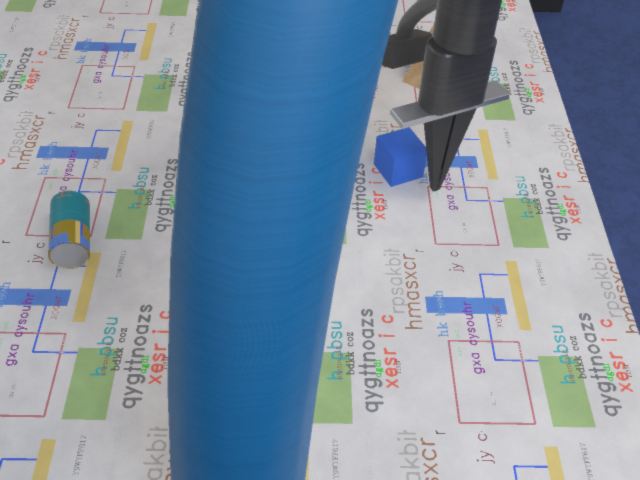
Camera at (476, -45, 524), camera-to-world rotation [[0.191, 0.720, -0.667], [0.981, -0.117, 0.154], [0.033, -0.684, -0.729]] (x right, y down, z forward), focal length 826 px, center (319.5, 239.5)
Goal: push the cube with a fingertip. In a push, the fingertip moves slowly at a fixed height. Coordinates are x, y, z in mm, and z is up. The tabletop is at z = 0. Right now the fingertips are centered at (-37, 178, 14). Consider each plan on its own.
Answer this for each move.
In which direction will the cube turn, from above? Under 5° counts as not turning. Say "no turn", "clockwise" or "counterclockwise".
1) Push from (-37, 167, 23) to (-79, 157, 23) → no turn
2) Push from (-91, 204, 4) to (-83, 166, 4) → no turn
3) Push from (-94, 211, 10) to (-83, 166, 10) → no turn
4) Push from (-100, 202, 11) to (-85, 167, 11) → no turn
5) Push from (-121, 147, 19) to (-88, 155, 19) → no turn
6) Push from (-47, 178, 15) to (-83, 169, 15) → counterclockwise
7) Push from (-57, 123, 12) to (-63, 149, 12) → counterclockwise
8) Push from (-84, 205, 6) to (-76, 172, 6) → clockwise
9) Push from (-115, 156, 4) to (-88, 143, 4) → counterclockwise
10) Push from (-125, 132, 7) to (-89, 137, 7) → counterclockwise
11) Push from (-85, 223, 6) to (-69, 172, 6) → clockwise
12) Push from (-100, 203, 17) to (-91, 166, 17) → counterclockwise
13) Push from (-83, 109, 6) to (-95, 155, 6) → clockwise
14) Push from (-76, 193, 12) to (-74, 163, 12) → clockwise
